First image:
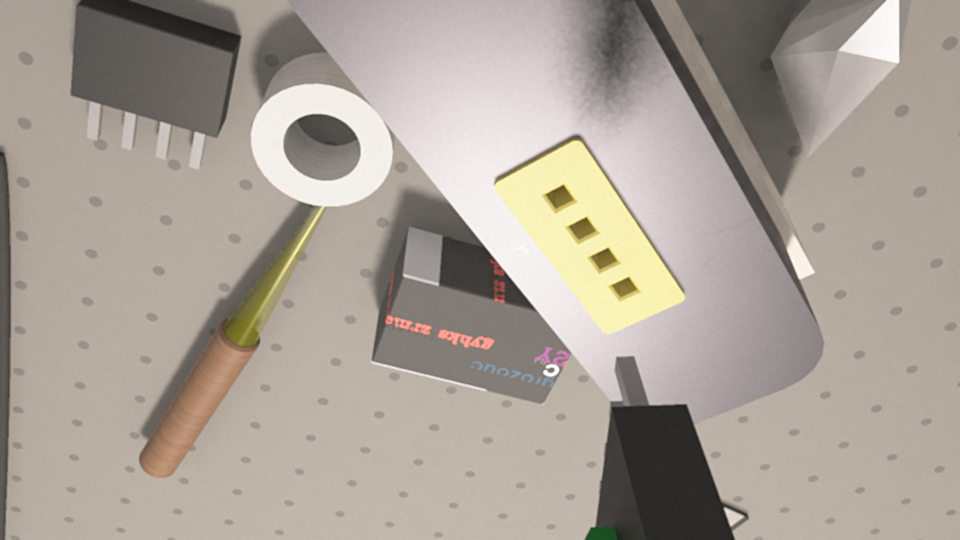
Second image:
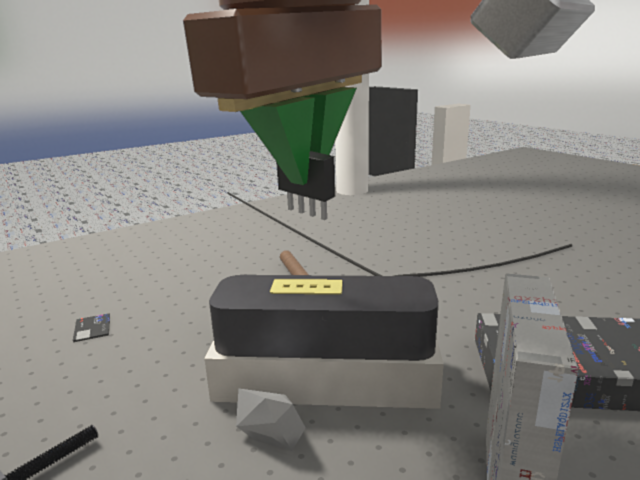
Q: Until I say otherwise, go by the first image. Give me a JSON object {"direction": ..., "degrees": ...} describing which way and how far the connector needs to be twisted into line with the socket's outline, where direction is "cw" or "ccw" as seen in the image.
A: {"direction": "ccw", "degrees": 34}

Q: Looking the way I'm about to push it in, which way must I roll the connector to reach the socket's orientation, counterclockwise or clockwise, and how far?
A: Counterclockwise, 34°.

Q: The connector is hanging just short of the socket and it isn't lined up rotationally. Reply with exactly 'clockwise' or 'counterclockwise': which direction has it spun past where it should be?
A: clockwise

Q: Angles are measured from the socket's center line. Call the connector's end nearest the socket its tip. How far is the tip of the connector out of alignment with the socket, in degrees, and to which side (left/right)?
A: 5 degrees, left

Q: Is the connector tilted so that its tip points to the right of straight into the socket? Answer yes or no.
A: no

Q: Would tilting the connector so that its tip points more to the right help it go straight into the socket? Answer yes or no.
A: yes

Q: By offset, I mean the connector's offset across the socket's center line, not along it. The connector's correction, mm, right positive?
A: 0.6 mm

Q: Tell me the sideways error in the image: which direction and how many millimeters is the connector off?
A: Left, 0.6 mm

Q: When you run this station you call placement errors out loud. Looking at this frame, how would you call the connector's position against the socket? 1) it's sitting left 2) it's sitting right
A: 1

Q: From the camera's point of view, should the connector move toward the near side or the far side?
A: Toward the far side.

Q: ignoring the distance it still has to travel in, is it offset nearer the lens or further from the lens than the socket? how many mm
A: nearer the lens, 1.8 mm

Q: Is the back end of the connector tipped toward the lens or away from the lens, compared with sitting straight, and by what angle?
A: Toward the lens, 2°

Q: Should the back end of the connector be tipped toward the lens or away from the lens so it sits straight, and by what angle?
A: Away from the lens, 2°
